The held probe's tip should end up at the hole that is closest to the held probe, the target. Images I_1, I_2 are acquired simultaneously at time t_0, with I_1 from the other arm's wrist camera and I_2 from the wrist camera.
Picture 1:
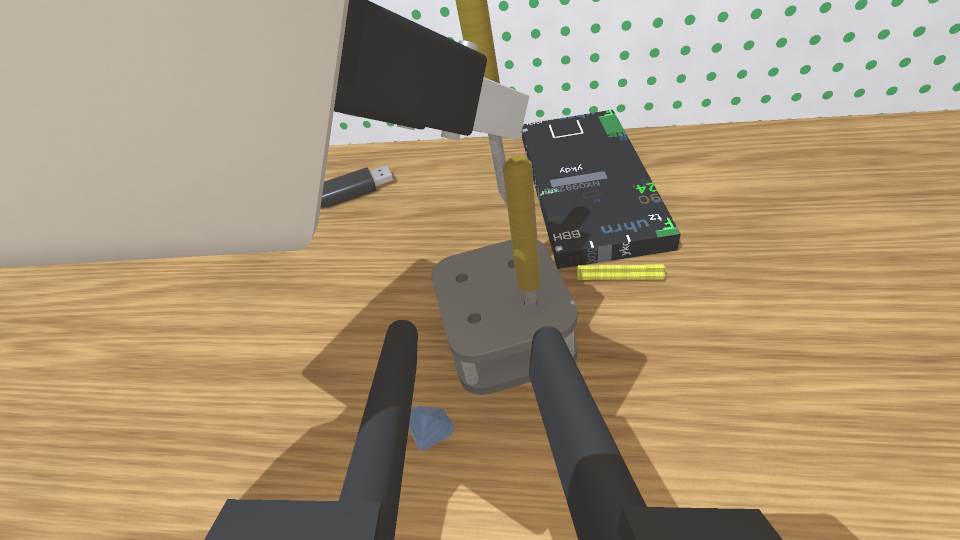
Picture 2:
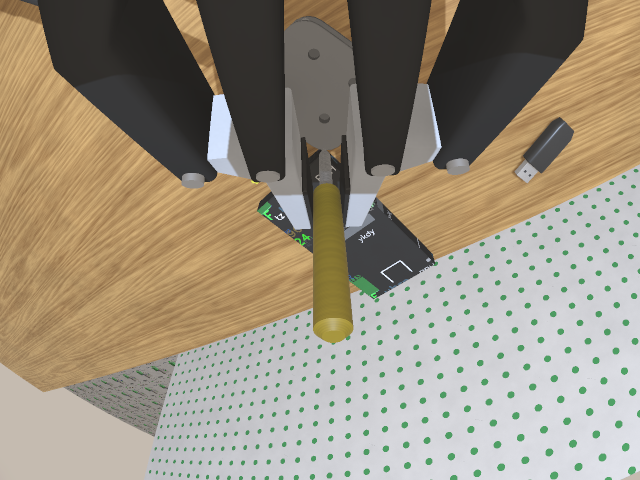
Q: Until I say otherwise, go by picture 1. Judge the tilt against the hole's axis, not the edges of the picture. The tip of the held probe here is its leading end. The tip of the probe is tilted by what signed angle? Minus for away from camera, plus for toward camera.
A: +2°

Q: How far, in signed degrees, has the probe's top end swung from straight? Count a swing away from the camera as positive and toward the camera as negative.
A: +2°

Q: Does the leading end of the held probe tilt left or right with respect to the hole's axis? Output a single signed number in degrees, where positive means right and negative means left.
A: +2
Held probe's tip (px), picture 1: (506, 204)
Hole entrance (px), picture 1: (514, 263)
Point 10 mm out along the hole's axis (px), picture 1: (511, 247)
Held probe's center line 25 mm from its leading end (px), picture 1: (497, 148)
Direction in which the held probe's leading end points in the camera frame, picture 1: [0.17, 0.71, 0.68]
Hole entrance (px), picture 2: (324, 118)
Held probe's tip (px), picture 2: (324, 148)
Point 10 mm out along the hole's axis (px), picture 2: (323, 126)
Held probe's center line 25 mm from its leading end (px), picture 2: (325, 179)
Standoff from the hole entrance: 31.7 mm
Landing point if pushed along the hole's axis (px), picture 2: (326, 120)
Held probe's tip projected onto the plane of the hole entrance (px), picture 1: (513, 261)

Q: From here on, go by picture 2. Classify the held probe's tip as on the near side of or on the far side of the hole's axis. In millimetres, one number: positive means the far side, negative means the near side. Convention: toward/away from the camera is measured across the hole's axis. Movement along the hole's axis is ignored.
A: +1.1
